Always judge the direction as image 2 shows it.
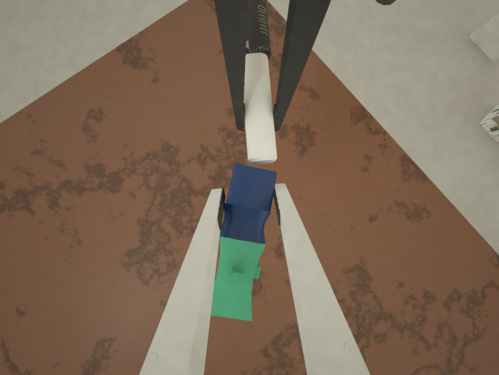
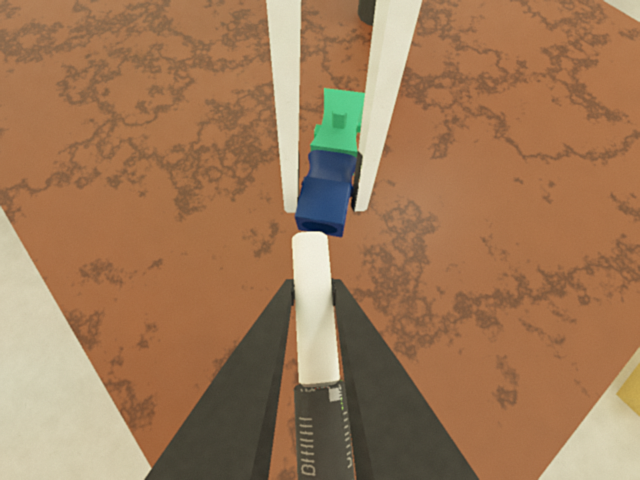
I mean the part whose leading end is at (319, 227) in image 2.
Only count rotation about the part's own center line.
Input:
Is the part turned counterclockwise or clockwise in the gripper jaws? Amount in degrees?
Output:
Counterclockwise, 9°
